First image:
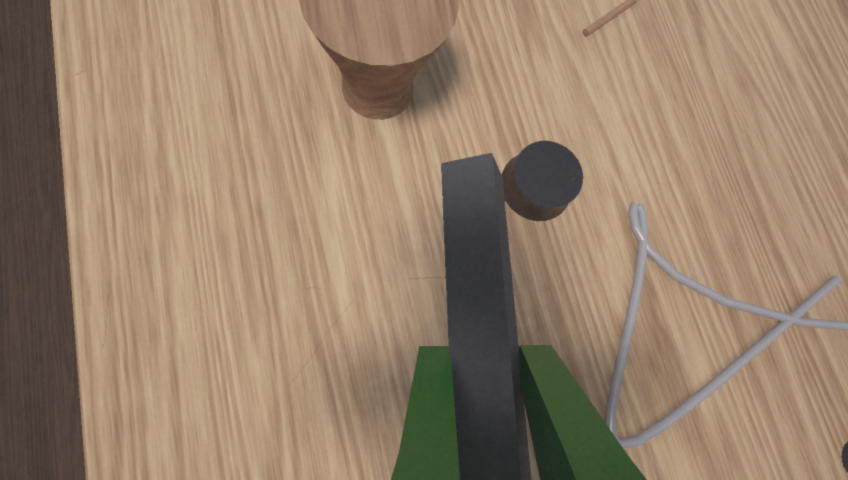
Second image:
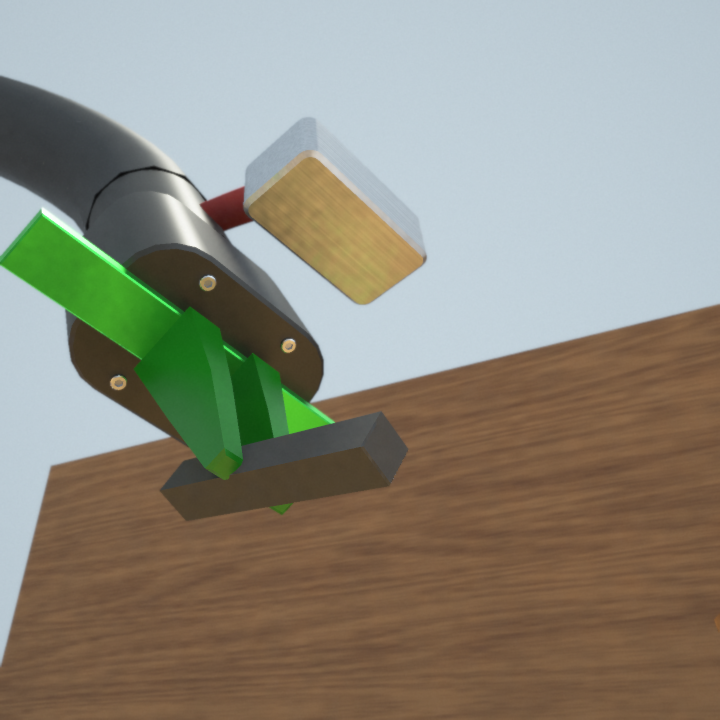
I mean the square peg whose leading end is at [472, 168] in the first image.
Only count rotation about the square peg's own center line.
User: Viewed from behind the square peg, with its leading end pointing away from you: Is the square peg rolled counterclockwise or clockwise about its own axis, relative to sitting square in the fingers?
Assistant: counterclockwise
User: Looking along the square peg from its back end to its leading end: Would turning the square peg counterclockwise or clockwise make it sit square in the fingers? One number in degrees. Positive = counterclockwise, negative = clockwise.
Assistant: -18.4
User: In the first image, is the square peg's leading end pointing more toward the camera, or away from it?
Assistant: away
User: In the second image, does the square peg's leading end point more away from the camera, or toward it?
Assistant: toward
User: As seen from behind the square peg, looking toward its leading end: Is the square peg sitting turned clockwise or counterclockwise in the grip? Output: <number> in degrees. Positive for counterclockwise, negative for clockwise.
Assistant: 18.4
